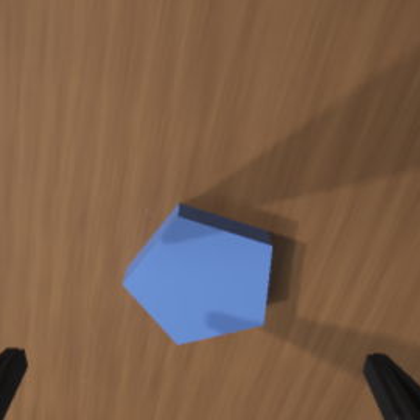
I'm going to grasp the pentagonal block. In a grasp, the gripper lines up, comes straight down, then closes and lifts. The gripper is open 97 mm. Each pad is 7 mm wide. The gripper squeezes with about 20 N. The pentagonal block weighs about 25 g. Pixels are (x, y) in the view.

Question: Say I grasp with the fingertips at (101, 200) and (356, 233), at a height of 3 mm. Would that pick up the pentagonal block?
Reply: No
